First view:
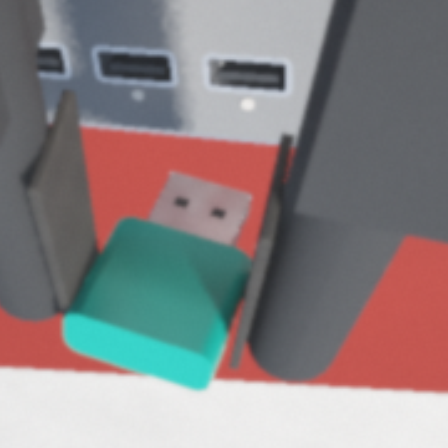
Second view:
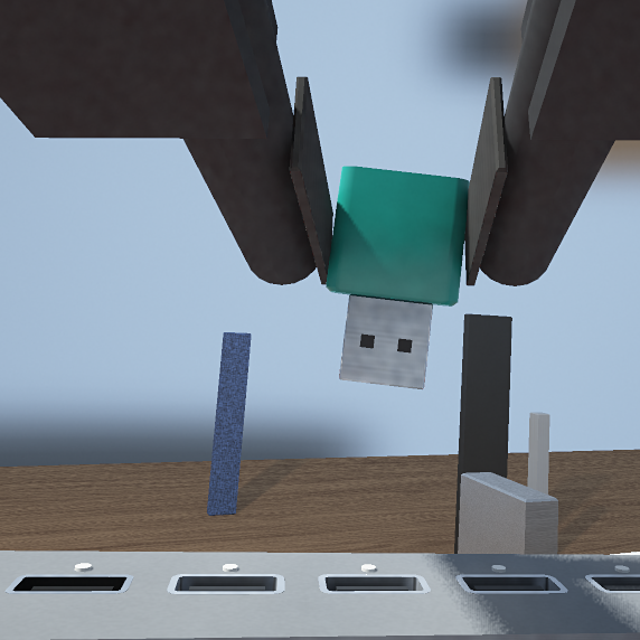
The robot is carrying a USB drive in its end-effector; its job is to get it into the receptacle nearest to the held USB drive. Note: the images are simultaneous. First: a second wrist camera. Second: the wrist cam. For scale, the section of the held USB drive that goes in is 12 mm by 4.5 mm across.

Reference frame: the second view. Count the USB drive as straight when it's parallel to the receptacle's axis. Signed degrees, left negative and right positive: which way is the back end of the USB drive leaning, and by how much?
+3°
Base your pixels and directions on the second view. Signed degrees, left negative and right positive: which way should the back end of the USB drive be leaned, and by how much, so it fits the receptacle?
-3°
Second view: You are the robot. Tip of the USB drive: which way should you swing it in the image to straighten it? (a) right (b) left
a
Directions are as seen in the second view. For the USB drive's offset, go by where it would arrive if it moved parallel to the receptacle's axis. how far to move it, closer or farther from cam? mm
closer, 2.9 mm
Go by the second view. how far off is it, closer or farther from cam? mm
farther, 2.9 mm
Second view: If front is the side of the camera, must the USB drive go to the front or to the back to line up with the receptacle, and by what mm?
To the front, 2.9 mm.
